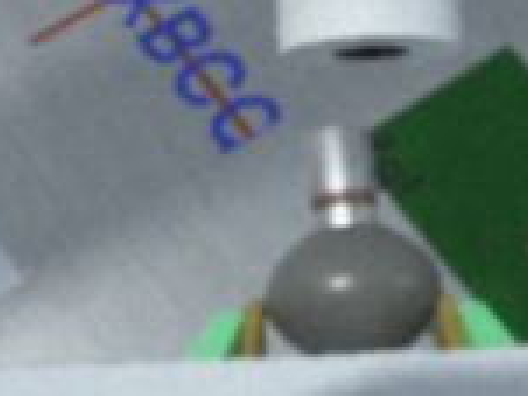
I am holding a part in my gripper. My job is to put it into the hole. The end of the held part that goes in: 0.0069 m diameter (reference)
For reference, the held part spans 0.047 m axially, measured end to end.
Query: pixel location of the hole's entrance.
(370, 52)
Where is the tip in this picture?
(336, 134)
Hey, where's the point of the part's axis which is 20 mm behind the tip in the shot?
(356, 321)
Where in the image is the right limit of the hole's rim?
(406, 51)
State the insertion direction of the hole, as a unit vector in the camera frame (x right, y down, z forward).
[-0.04, -1.00, -0.01]
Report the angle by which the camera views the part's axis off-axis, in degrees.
74.8°
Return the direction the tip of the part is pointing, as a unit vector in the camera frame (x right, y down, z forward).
[-0.11, -0.98, 0.14]
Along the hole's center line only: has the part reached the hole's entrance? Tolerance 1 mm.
no
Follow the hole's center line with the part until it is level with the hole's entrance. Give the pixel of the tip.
(333, 52)
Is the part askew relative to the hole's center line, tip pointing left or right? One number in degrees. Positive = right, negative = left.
-3.7
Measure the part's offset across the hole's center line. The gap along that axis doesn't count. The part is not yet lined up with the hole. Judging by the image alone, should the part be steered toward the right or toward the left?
Toward the right
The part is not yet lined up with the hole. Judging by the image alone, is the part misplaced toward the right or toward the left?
Toward the left
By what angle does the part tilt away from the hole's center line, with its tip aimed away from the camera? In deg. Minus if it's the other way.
8.9
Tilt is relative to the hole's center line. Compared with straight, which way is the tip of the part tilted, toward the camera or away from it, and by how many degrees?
Away from the camera, 8.9°
